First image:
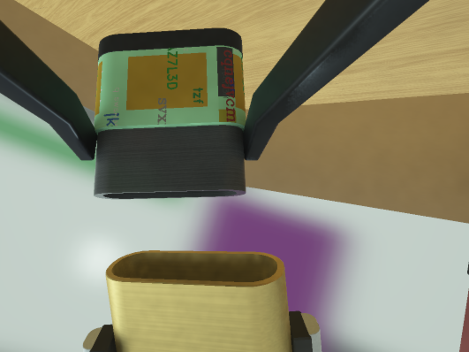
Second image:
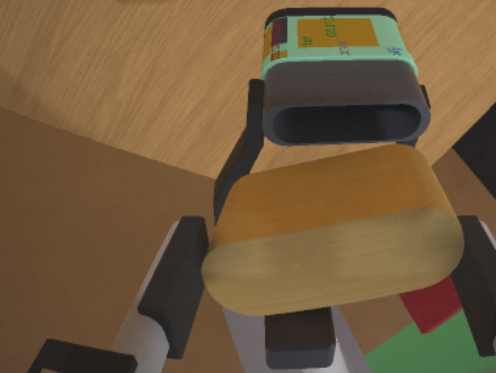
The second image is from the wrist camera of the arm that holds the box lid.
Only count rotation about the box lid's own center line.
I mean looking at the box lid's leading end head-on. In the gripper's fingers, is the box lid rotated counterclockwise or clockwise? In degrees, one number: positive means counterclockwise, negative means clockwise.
-13
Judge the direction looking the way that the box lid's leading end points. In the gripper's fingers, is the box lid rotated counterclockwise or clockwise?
Counterclockwise
